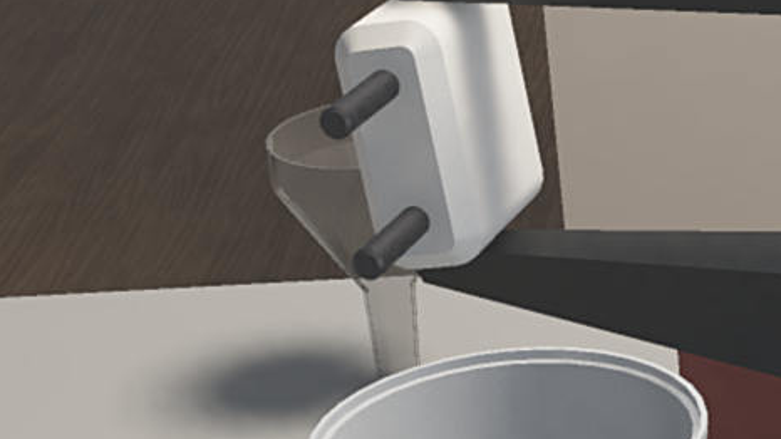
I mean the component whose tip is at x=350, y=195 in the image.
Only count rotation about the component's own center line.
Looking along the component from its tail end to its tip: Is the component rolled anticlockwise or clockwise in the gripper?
clockwise
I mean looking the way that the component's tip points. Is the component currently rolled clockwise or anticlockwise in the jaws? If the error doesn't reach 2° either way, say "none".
clockwise
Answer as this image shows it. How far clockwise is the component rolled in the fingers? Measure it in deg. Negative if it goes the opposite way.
-8
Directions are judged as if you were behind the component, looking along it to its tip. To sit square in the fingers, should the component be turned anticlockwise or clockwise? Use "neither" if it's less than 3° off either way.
anticlockwise
